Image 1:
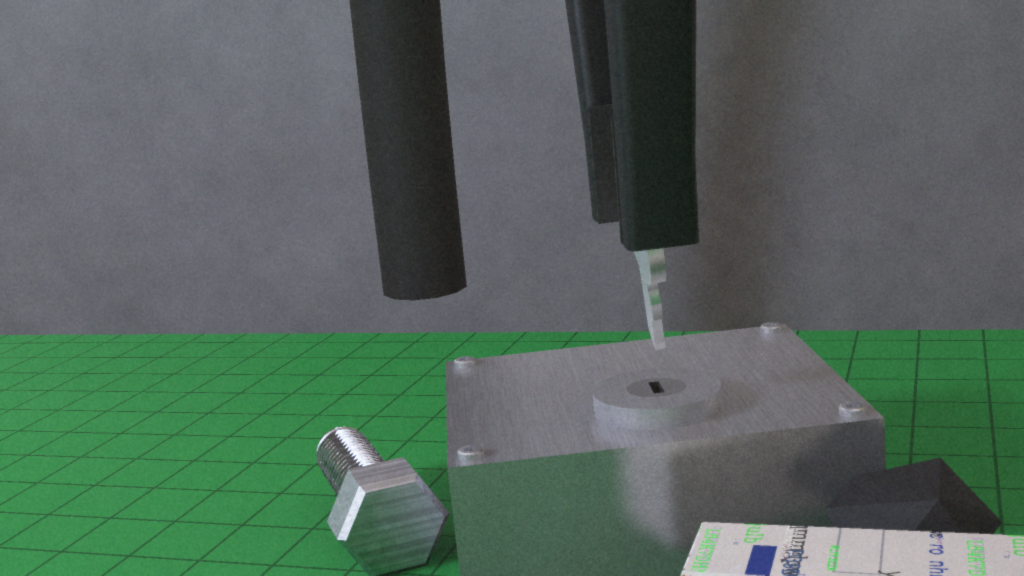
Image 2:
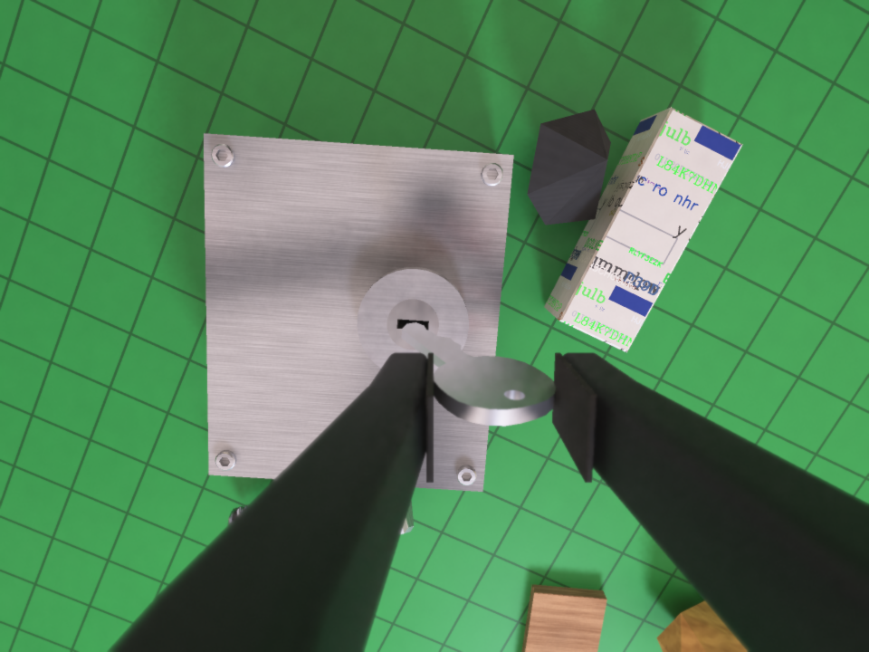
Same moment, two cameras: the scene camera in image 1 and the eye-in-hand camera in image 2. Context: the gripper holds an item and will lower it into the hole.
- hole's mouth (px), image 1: [656, 387]
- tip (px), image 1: [659, 345]
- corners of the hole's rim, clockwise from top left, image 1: [648, 382], [658, 381], [664, 392], [653, 393]
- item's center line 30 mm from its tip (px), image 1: [646, 254]
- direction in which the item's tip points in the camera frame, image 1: [0.18, 0.71, 0.68]
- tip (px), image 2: [411, 327]
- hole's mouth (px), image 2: [412, 324]
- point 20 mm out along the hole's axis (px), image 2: [409, 341]
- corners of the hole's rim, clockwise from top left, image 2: [397, 319], [428, 321], [428, 330], [396, 328]
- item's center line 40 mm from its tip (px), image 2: [500, 392]
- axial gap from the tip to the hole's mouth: 10.4 mm
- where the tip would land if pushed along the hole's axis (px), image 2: [412, 319]
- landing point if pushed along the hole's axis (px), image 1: [662, 386]
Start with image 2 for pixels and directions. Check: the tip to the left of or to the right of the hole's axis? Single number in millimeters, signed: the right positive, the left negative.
0.0
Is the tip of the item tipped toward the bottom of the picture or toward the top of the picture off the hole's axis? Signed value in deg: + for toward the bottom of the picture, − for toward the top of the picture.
-9
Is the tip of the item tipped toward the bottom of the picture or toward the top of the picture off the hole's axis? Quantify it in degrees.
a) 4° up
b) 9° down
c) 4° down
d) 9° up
d
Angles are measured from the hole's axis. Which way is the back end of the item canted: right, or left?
It's canted right.
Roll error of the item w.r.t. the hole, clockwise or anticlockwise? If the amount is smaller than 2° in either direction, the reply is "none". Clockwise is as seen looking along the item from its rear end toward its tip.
anticlockwise
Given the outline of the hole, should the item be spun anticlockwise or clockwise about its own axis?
clockwise
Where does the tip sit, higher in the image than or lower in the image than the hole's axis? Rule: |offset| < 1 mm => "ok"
higher
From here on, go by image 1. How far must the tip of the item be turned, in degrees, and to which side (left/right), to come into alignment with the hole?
3 degrees, left
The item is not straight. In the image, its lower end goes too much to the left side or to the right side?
right
